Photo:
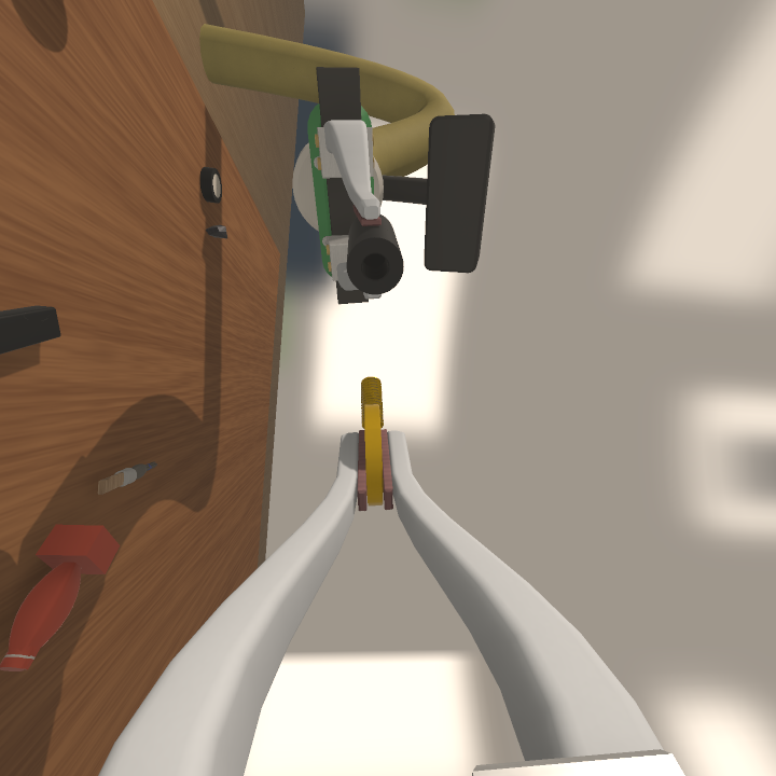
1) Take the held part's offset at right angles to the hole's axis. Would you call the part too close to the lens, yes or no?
No
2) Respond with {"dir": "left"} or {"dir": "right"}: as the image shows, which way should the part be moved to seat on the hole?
{"dir": "right"}
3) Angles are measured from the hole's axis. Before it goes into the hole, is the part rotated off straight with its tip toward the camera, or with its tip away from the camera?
It's rotated with its tip toward the camera.
